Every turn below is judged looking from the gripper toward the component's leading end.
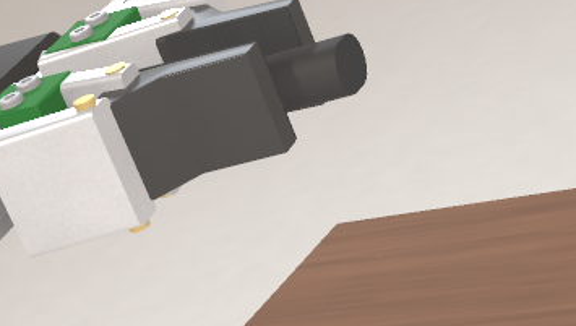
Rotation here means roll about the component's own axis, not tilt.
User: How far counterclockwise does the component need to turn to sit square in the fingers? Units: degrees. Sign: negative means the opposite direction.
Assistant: -4
